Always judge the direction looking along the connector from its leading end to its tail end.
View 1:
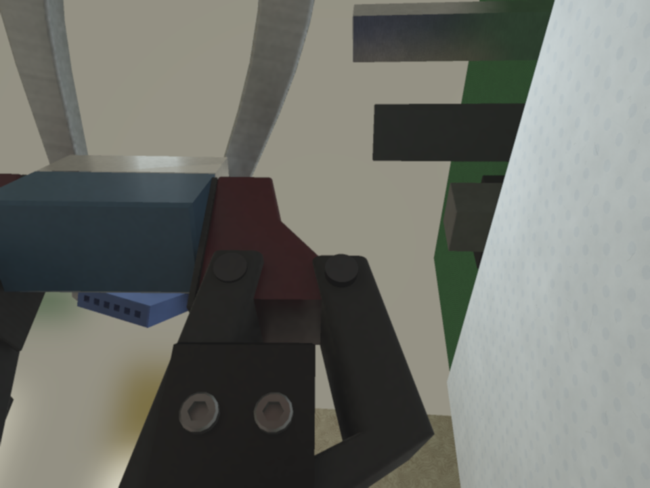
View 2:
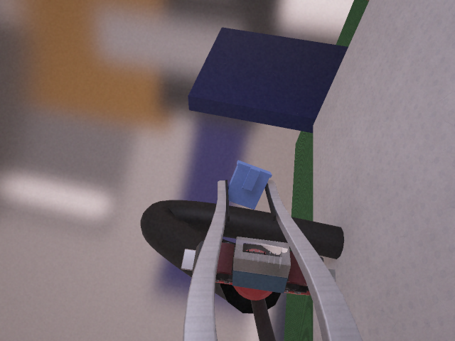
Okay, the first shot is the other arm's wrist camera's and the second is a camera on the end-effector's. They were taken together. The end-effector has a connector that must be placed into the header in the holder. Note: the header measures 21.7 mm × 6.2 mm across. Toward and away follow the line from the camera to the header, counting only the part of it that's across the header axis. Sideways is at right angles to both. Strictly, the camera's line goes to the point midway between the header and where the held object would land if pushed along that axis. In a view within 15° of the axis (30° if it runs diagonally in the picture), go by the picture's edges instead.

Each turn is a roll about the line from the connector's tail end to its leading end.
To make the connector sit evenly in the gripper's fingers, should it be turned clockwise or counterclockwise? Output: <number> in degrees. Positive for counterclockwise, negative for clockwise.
-1
